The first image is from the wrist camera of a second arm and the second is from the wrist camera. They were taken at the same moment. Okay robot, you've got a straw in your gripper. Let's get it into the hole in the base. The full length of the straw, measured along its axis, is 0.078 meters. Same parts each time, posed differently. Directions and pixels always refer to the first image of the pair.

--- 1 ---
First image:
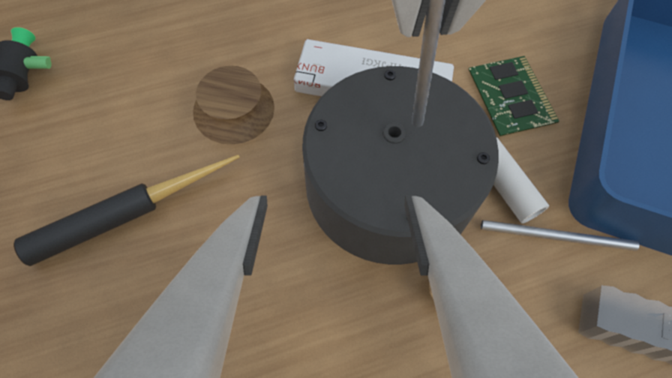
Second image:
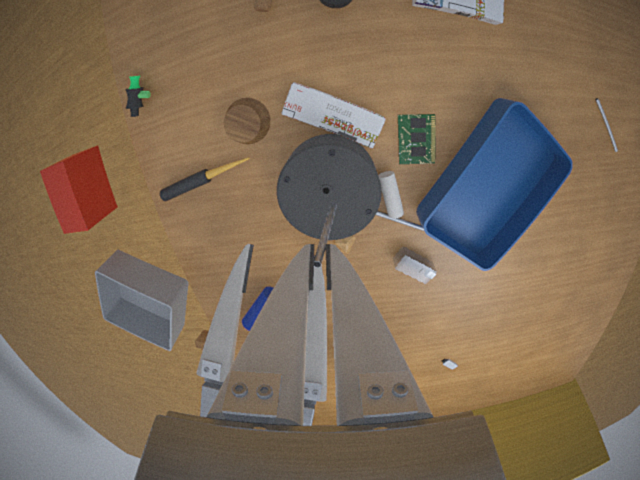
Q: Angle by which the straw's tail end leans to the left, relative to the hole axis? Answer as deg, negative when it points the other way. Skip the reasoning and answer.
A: 4
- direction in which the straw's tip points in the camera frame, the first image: [0.07, 0.36, 0.93]

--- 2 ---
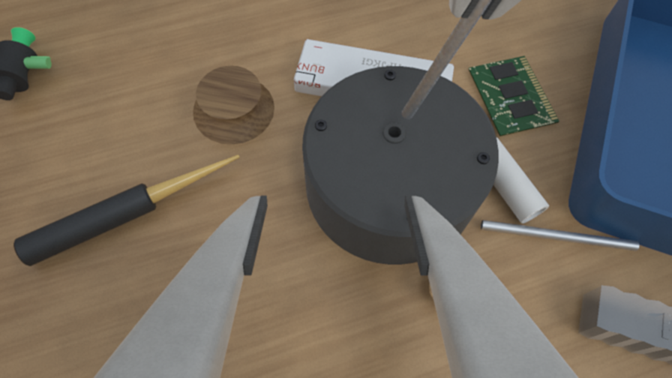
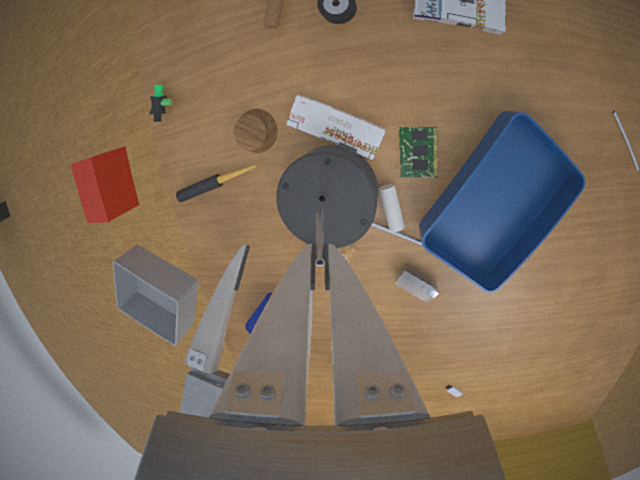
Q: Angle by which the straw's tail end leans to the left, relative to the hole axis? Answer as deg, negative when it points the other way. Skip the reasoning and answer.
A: -12
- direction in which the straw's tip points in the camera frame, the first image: [-0.23, 0.41, 0.88]

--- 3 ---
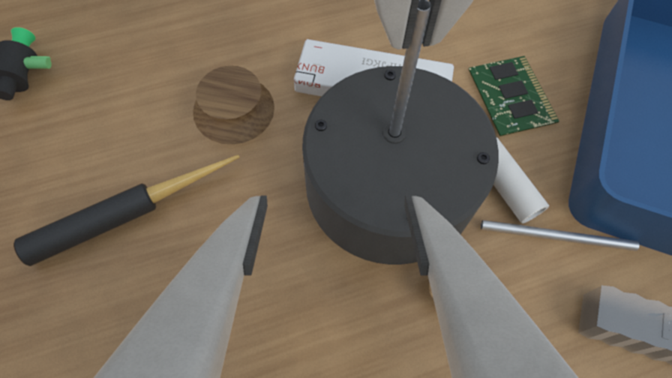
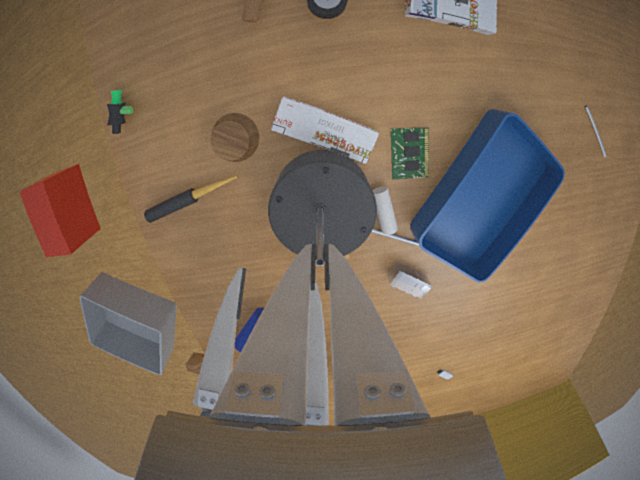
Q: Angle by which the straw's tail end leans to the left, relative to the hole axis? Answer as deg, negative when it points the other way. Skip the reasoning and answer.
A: 0
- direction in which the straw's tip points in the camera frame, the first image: [-0.01, 0.42, 0.91]

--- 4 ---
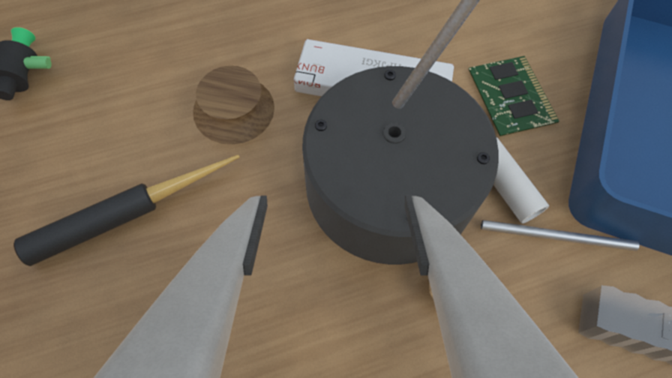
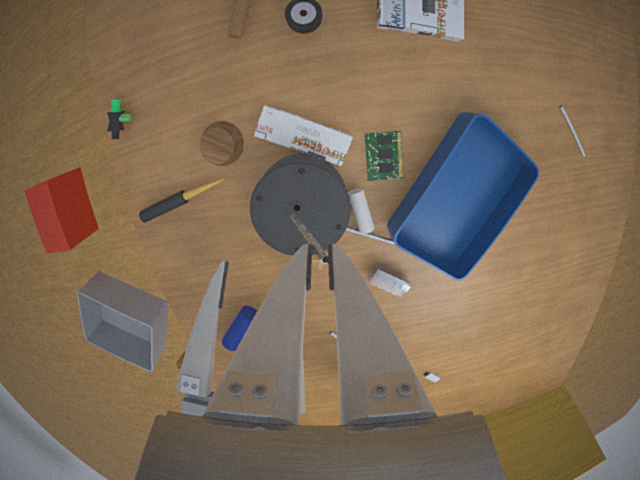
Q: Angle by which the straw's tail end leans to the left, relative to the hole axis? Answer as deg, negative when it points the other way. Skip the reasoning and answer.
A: -17
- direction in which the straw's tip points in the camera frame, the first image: [-0.32, 0.46, 0.83]

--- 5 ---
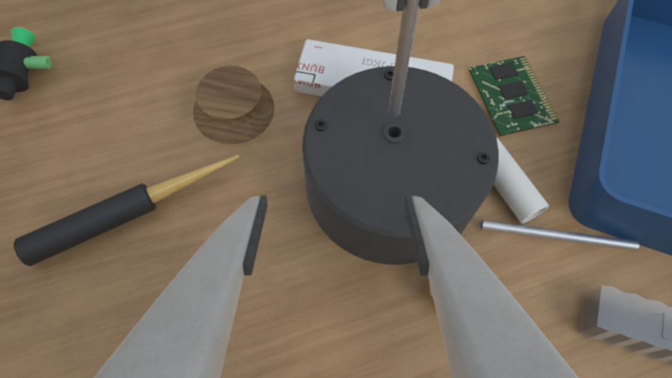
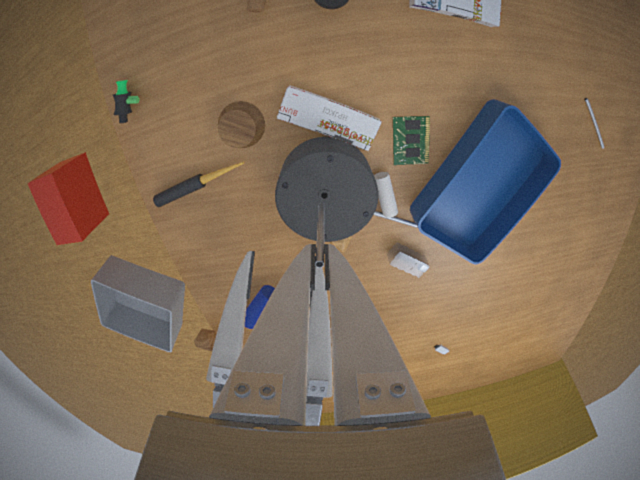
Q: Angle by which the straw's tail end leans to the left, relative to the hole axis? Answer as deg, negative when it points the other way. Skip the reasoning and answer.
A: 2
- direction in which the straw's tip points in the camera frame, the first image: [0.01, 0.44, 0.90]
